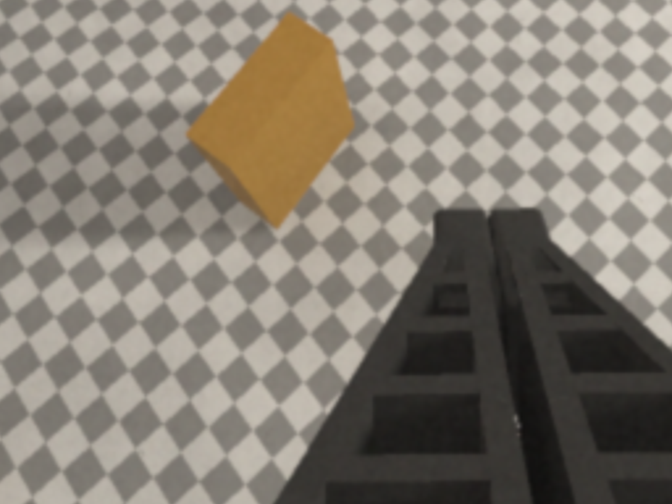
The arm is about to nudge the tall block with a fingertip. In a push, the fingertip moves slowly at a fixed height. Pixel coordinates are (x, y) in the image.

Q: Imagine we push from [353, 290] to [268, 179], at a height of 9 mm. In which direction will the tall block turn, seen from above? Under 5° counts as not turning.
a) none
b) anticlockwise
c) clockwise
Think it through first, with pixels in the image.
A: In the image, it goes mostly up.
The center of mass is at [282, 129]. Projected to the push's height, it's at [296, 157].
The push's line passes left of the center of mass.
Pushing up, left of the center of mass, turns it clockwise.
Answer: c
